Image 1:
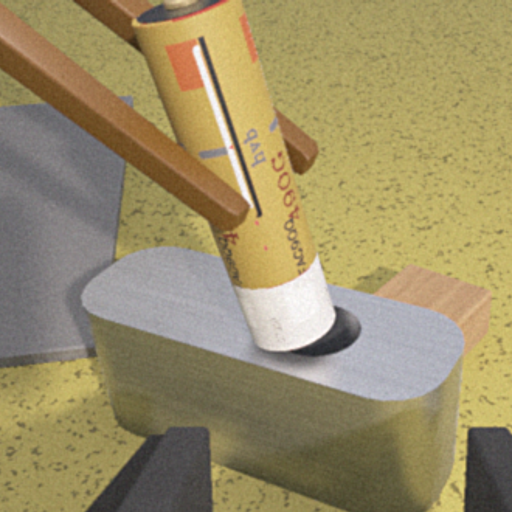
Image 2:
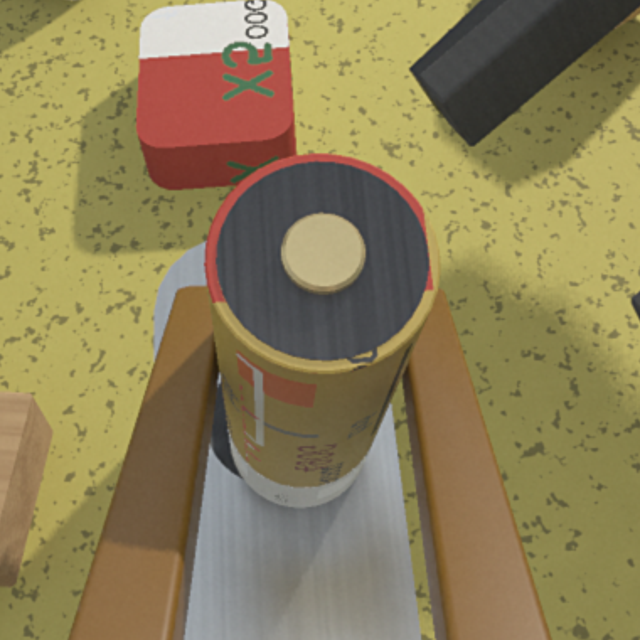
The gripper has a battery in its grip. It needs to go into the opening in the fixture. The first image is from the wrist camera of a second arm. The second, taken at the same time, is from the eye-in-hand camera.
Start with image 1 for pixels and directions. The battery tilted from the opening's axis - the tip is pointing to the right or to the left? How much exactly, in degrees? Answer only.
11.9° right

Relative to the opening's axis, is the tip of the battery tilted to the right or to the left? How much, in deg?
11.9° right

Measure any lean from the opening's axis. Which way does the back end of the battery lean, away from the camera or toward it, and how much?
Away from the camera, 2.6 degrees.

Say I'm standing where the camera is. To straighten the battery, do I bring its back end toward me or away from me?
Toward

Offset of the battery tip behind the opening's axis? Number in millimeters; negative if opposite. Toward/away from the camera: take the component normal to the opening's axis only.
-0.7

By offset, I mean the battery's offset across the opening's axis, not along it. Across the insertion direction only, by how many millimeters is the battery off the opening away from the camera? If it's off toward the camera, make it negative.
-0.7 mm

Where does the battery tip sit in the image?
(293, 325)

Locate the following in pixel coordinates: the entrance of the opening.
(316, 329)

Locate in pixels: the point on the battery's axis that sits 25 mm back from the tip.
(258, 221)

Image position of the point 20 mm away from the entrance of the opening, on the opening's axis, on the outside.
(311, 247)

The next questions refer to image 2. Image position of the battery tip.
(299, 437)

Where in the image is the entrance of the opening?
(275, 418)

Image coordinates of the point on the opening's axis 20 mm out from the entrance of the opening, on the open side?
(263, 348)

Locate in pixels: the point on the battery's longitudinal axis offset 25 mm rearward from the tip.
(305, 389)

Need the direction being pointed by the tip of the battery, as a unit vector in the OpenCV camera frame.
[-0.02, 0.41, 0.91]

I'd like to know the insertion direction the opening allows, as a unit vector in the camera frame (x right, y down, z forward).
[0.06, 0.58, 0.81]

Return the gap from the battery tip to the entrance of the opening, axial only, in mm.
1.8

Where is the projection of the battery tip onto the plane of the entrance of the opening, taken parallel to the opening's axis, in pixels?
(300, 442)

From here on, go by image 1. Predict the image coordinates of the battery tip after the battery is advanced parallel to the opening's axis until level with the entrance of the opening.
(294, 332)

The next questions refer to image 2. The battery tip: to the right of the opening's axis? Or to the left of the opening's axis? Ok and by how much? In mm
2.8 mm right

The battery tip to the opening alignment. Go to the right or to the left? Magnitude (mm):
2.8 mm left
